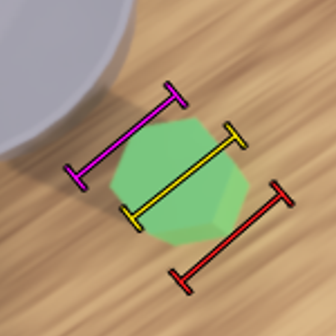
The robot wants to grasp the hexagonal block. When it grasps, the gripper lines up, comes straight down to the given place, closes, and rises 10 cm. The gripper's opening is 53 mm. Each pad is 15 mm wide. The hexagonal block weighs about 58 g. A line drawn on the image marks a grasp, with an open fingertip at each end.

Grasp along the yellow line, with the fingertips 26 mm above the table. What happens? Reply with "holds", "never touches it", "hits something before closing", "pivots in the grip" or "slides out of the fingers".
holds
